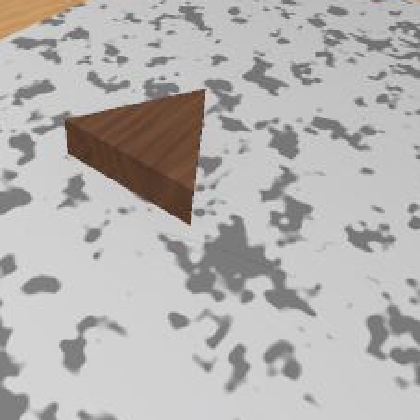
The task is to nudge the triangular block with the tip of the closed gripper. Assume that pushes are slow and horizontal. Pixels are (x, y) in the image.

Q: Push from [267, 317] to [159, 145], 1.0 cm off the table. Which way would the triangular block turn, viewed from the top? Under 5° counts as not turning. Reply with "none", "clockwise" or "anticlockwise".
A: none
